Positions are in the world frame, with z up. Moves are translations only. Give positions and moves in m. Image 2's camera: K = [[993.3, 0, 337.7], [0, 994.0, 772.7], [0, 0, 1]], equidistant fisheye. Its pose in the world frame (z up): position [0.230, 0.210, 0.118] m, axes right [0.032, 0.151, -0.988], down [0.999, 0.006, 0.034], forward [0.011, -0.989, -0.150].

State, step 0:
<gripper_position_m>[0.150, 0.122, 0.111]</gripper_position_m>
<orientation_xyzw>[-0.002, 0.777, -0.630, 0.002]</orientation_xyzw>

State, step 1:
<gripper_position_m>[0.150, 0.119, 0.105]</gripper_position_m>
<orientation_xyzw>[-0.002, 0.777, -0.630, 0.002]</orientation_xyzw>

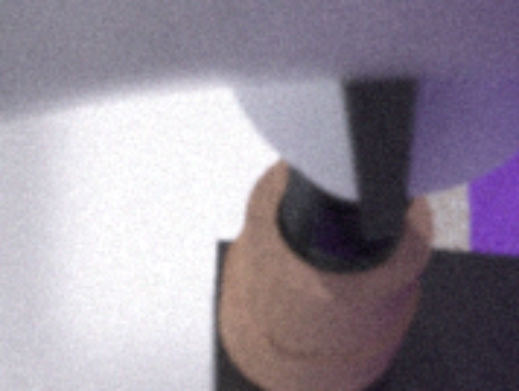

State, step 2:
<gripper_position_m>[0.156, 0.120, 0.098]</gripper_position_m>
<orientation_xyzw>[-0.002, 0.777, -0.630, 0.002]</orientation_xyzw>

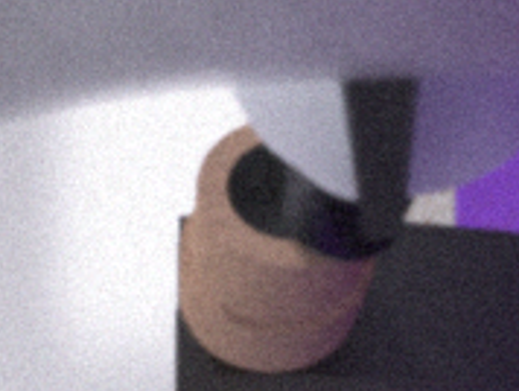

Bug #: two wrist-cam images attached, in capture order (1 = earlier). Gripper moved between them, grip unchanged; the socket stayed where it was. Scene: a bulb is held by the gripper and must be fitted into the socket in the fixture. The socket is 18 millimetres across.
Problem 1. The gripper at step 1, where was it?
[0.150, 0.119, 0.105]
